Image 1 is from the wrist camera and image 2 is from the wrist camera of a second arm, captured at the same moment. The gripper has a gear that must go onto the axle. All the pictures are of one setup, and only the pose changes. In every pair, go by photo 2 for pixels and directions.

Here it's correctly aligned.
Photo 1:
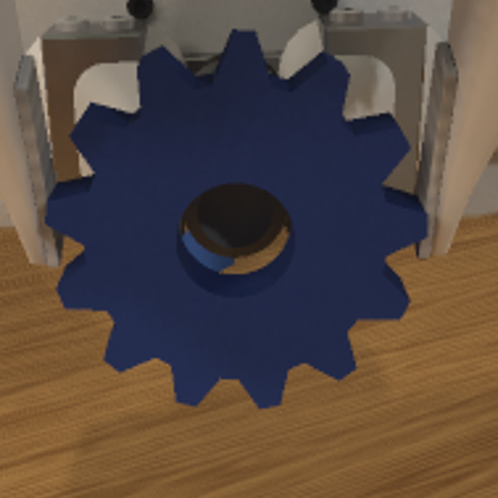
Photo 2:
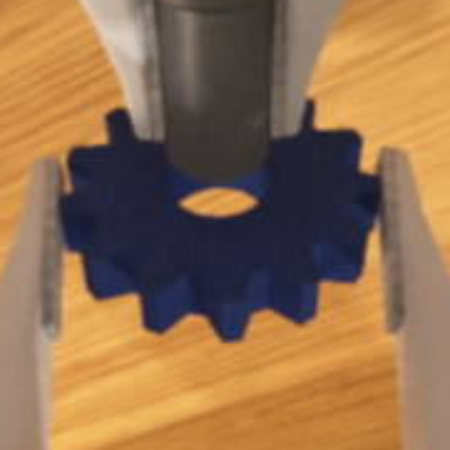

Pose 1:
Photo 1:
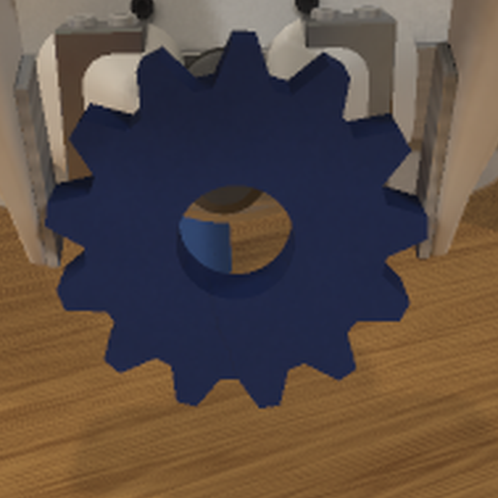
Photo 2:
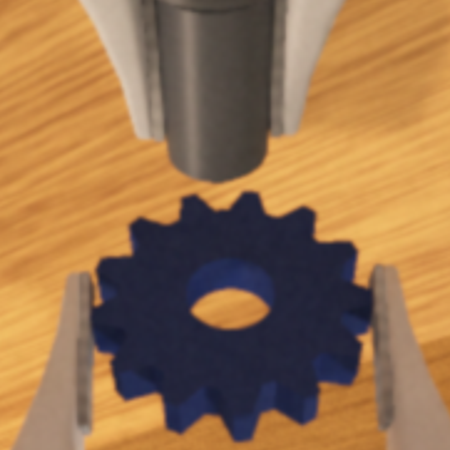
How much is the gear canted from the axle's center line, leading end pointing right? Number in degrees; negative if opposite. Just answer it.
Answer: 0

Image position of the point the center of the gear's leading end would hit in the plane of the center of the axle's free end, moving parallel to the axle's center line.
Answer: [229, 161]

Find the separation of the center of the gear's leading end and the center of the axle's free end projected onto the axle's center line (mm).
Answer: 27.1 mm

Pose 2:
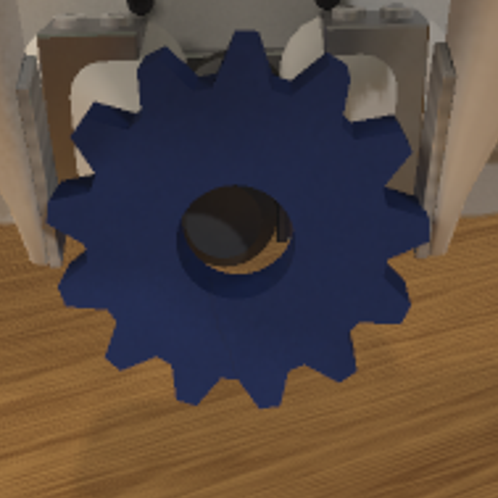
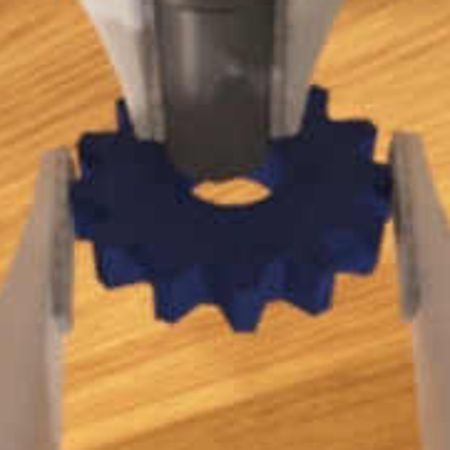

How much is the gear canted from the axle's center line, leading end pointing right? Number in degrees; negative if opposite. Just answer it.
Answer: 1

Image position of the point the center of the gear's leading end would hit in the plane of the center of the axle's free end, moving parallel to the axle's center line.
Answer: [231, 161]

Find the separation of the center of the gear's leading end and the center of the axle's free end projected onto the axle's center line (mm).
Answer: 1.2 mm

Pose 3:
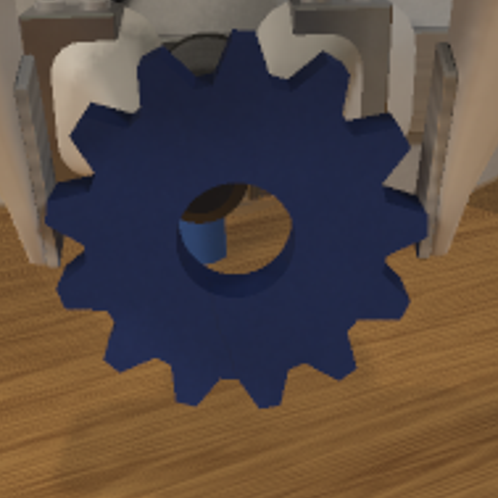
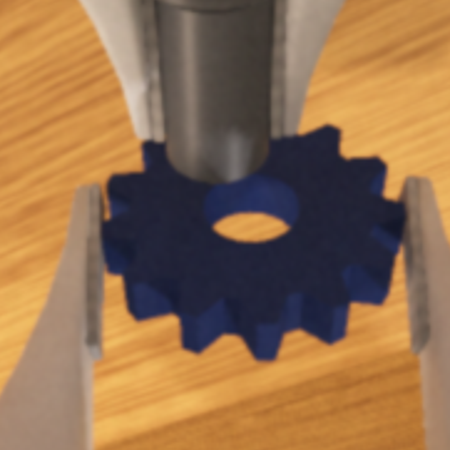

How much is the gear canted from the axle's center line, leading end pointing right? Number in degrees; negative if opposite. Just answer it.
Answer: 0

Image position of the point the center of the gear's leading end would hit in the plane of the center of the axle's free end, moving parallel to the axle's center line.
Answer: [252, 146]

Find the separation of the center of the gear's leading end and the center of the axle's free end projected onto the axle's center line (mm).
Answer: 11.3 mm

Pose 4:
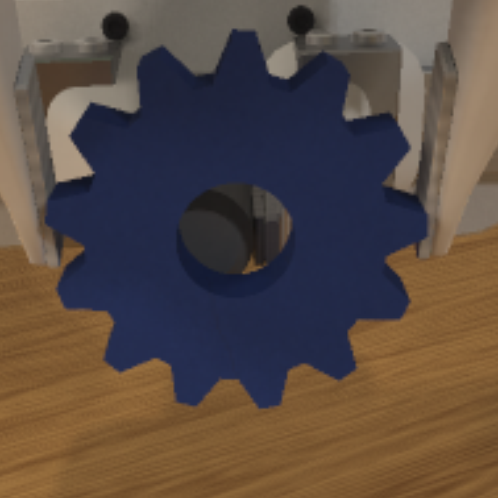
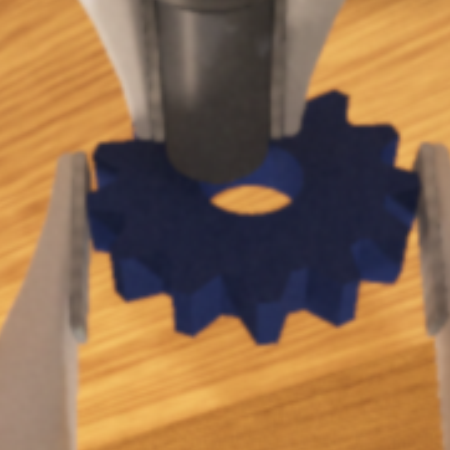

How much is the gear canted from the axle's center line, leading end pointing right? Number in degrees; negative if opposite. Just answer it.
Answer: 0

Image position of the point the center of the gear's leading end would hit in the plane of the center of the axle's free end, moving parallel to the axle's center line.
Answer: [251, 175]

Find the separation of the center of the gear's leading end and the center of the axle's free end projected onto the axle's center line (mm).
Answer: 0.2 mm

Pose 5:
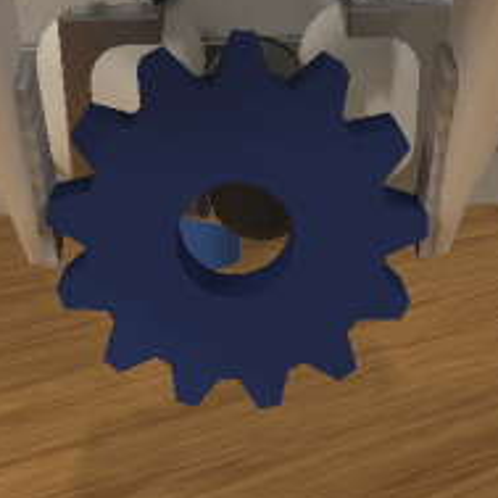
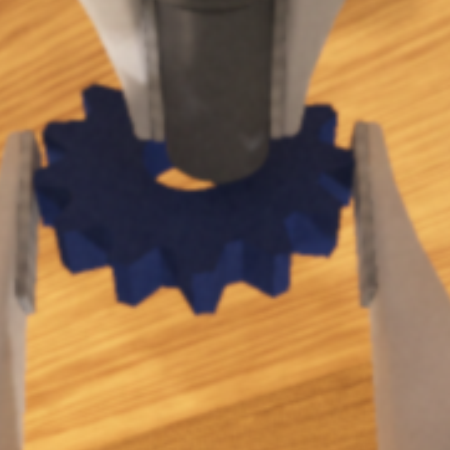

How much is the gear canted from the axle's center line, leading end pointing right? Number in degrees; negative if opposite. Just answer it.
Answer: 0

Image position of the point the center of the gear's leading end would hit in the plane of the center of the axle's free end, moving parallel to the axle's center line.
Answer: [192, 145]

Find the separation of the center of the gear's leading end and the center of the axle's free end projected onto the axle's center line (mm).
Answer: 1.5 mm
